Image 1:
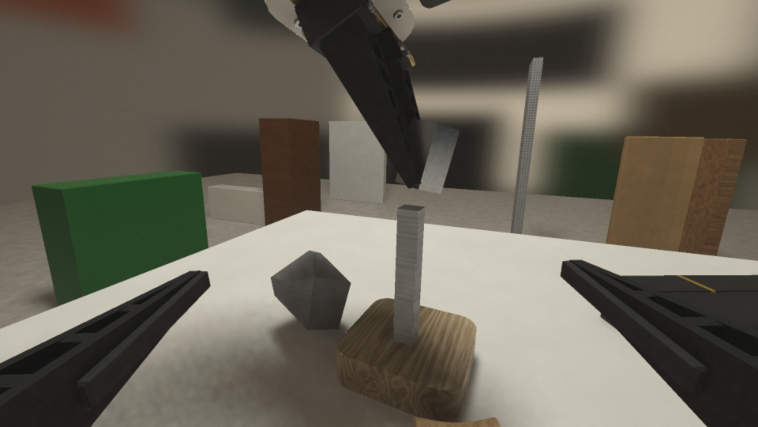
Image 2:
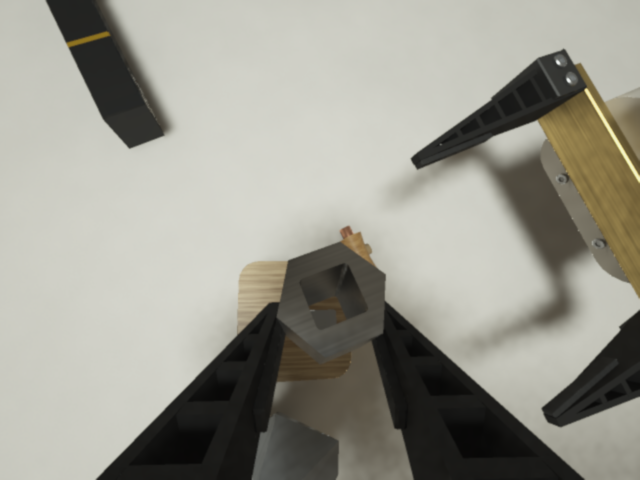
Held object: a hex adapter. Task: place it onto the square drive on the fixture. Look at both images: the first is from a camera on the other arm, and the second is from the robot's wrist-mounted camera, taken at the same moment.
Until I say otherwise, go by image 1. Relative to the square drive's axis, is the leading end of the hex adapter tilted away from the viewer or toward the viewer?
toward
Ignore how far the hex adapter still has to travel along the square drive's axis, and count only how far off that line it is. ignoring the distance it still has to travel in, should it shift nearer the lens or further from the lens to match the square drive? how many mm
further from the lens, 1 mm
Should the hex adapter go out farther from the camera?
Yes
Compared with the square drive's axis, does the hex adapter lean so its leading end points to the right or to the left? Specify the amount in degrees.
left, 13°
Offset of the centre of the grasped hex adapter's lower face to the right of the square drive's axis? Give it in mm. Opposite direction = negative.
2
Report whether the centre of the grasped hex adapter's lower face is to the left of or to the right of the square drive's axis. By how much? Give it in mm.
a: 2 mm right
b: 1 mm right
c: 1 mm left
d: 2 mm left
a
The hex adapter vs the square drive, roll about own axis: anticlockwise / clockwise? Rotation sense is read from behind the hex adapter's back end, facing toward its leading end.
anticlockwise
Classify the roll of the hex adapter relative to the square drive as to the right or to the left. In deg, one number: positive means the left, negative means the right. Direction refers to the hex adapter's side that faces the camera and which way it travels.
-19
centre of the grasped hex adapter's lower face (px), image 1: x=417, y=186
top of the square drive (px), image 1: x=411, y=207
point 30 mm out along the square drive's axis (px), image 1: x=414, y=135
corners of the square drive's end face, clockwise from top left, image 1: x=396, y=208, x=404, y=204, x=425, y=206, x=418, y=211
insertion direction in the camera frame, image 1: [-0.02, 0.98, 0.21]
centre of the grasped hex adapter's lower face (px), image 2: x=326, y=319
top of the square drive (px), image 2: x=320, y=327
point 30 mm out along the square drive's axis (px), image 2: x=343, y=335
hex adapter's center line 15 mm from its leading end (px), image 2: x=329, y=307
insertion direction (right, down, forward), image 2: [-0.14, 0.22, 0.96]
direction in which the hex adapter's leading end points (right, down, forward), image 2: [-0.03, 0.42, 0.91]
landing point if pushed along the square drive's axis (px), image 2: x=320, y=318
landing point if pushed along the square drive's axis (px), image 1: x=416, y=208
